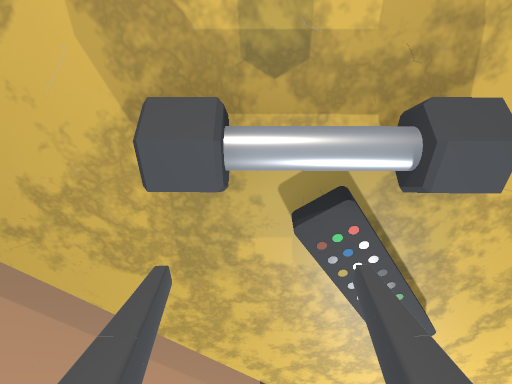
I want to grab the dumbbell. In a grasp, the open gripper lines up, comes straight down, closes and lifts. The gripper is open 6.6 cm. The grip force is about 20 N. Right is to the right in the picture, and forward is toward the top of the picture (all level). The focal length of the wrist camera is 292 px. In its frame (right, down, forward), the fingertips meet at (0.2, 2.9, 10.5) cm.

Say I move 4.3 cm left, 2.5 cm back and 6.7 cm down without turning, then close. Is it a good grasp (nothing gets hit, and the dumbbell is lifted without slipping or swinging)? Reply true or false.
false
